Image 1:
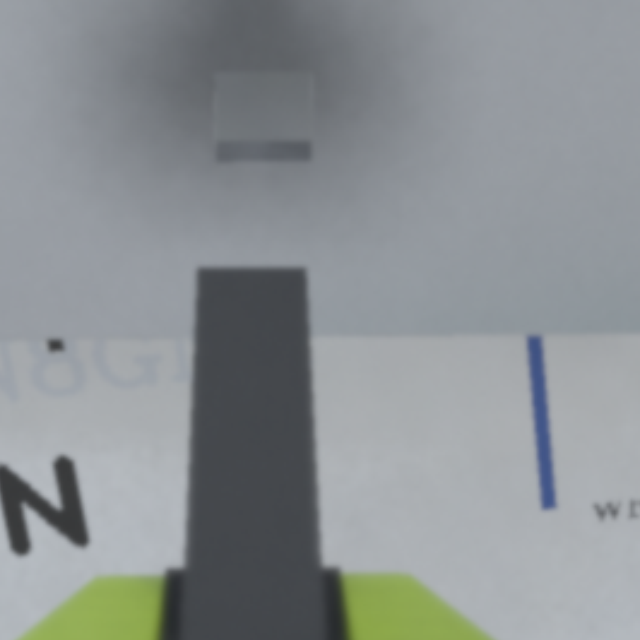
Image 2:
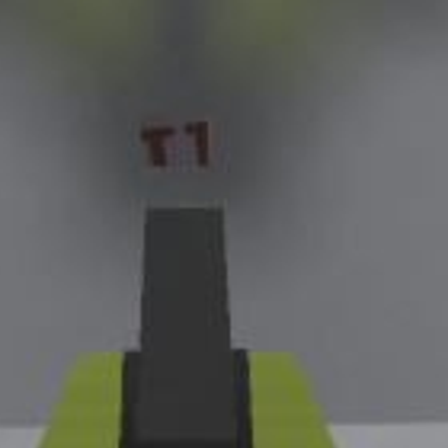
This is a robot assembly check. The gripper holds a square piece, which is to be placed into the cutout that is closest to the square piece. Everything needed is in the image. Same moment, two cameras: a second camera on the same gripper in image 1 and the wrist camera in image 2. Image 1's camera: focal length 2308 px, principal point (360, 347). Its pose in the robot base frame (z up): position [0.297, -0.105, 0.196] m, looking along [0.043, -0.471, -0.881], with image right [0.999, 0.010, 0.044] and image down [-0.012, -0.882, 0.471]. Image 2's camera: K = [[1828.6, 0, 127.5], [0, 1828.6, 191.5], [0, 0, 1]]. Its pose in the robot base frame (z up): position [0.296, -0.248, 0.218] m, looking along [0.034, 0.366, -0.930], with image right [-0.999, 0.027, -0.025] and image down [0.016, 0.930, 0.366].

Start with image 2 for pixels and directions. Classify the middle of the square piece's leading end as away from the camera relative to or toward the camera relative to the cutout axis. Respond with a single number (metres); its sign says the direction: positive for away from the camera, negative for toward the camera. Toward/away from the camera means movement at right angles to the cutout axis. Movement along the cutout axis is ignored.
-0.002
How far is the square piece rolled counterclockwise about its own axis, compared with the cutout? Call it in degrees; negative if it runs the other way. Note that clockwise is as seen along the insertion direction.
0
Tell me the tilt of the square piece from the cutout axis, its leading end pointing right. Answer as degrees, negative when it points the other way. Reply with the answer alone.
0
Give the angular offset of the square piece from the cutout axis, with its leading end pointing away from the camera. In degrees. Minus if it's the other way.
0
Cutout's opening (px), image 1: (263, 117)
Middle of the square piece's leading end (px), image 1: (252, 315)
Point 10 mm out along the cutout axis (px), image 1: (264, 166)
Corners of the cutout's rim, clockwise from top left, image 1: (214, 72), (311, 71), (311, 161), (216, 161)
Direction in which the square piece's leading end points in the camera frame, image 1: [-0.04, -0.47, 0.88]
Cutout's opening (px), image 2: (174, 147)
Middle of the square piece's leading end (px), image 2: (184, 243)
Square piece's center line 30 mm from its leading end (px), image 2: (185, 387)
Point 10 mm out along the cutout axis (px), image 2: (174, 179)
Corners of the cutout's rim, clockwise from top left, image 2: (139, 115), (208, 114), (209, 179), (141, 179)
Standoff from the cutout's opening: 0.032 m
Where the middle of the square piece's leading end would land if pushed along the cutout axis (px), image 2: (183, 133)
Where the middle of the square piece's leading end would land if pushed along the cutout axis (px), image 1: (251, 136)
